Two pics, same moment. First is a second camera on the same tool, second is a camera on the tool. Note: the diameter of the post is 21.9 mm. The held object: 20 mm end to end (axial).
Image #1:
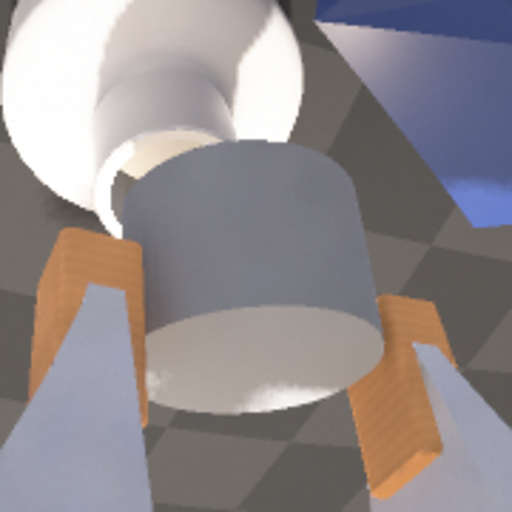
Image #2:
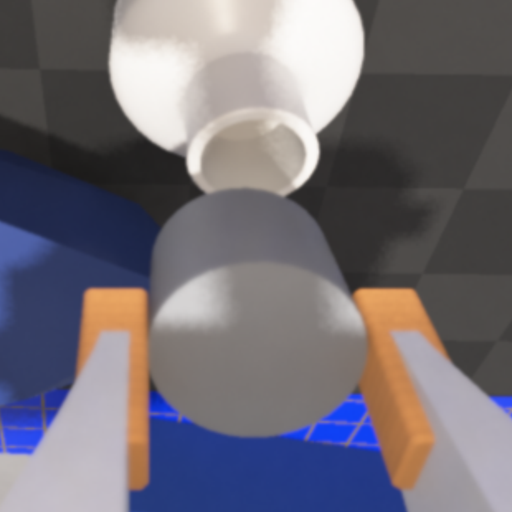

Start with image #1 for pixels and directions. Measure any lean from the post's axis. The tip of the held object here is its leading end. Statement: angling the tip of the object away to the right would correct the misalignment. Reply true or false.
false
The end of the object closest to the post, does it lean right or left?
It leans right.
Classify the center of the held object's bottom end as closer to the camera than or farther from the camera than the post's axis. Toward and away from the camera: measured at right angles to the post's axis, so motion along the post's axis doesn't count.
Closer
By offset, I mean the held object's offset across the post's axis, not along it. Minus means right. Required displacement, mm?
7.5 mm
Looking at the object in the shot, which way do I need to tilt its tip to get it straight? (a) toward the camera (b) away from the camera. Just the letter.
b
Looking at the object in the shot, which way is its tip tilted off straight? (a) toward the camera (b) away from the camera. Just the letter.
a
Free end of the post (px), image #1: (174, 194)
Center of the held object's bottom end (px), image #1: (239, 213)
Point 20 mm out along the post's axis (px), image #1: (193, 294)
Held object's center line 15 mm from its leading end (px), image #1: (249, 326)
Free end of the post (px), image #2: (252, 161)
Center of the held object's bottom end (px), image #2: (239, 265)
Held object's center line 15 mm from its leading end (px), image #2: (251, 329)
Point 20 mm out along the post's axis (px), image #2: (271, 256)
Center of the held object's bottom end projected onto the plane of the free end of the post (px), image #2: (229, 198)
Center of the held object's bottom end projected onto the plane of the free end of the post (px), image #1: (219, 147)
